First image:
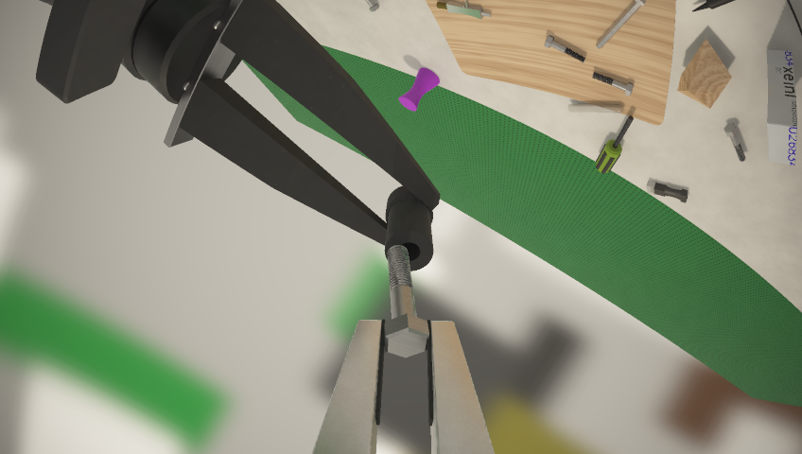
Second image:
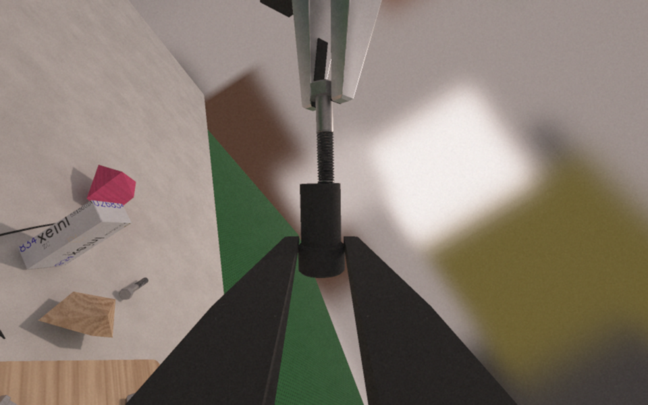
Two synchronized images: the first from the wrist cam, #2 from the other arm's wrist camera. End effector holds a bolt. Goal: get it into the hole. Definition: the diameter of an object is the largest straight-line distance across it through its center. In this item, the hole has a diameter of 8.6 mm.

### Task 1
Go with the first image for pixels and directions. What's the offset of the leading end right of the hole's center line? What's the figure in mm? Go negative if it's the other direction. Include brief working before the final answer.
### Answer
Leading end at x=397, y=252, hole at x=409, y=251
Gap along the axis ≈ 0.6 mm
Pushed straight in, it lands at x=397, y=251
Its miss has a component of 11.2 px left
Scale that way ≈ 2.62 px/mm
Offset = 11.2 / 2.62 = 4.3 mm
Answer: -4.3
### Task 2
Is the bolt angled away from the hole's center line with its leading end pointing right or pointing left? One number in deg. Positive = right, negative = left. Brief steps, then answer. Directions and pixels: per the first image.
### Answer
Leading end at x=397, y=252
30 mm back along its center line: x=403, y=310
If it were straight, that would be at x=394, y=306
The difference has a component of 8.8 px right
At about 3.2 px/mm, that's 8.8 / 3.2 = 2.8 mm
Its tail end leans asin(2.8 / 30) = 5° that way, so its leading end points left
Answer: -5
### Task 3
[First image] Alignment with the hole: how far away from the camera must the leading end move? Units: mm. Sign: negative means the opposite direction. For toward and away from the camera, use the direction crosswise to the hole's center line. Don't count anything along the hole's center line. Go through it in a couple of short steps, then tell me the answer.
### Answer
The first image: leading end at x=397, y=252, hole at x=409, y=251
The second image: leading end at x=326, y=182, hole at x=320, y=183
Let g be the gap along the axis, d the offset away from the first image's camera, and s the offset to the right in the first image
s ≈ -4.3 mm
In the first image it looks 0.3 mm out along the axis: 0.55 g + 0.83 d + 0.02 s = 0.3
In the second image it looks 0.4 mm out along the axis: 1.0 g + 0.02 d + 0.03 s = 0.4
Solving: g = 0.5 mm, d = 0.1 mm
Answer: -0.1
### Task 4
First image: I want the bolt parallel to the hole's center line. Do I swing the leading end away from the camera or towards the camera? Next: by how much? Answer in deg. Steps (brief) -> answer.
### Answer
If it were straight, the bolt would be seen about 34° from end-on
It's seen about 38° from end-on
Its tail end leans 38 - 34 = 4° away from the camera, so its leading end points towards the camera
Answer: Away, 4°
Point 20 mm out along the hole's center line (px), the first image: x=408, y=284
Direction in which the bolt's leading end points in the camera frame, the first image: [-0.07, -0.55, 0.83]
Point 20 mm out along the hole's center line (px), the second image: x=319, y=139
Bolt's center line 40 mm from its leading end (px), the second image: x=324, y=93
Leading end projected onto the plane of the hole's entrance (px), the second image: x=326, y=183
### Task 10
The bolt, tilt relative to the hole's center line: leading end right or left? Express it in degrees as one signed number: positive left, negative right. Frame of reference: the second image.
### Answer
0
